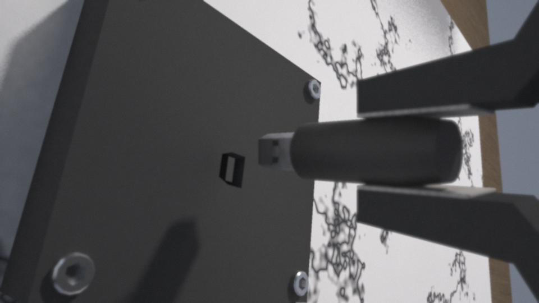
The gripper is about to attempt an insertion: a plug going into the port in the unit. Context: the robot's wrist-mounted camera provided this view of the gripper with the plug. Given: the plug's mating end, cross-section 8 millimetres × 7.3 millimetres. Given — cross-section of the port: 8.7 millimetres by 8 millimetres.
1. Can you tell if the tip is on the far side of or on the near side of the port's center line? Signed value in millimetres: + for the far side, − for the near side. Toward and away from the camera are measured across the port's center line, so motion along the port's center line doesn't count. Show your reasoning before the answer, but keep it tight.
Tip at (269,151), port at (232,168)
Gap along the axis ≈ 15.5 mm
Pushed straight in, it lands at (225,159)
Its miss has a component of 5.1 px to the near side
Scale that way ≈ 2.93 px/mm
Offset = 5.1 / 2.93 = 1.7 mm
So: -1.7
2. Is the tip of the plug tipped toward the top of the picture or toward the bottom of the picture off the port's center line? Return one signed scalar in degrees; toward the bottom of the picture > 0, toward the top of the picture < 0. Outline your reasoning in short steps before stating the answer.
Tip at (269,151)
30 mm back along its center line: (391,151)
If it were straight, that would be at (396,129)
The difference has a component of 21.0 px toward the bottom of the picture
At about 5.87 px/mm, that's 21.0 / 5.87 = 3.6 mm
Its tail end leans asin(3.6 / 30) = 7° that way, so its tip points toward the top of the picture
So: -7
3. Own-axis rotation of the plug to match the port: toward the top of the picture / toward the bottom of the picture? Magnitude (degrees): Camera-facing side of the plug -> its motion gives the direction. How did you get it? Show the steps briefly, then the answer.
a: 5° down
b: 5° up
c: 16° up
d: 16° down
Across its tip, its midline runs from (269,133) to (269,169)
Matched to the port, that would run from (272,134) to (266,168)
So it's rolled about 16° toward the bottom of the picture
So: c
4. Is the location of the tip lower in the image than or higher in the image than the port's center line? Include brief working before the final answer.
Tip at (269,151), port at (232,168)
Gap along the axis ≈ 15.5 mm
Pushed straight in, it lands at (225,159)
Its miss has a component of 10.7 px toward the top of the picture
Scale that way ≈ 3.87 px/mm
Offset = 10.7 / 3.87 = 2.8 mm
So: Higher
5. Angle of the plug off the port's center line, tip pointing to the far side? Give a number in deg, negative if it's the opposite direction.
5
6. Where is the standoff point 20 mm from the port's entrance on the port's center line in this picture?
(291,160)
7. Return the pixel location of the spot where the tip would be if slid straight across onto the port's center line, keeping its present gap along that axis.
(276,162)
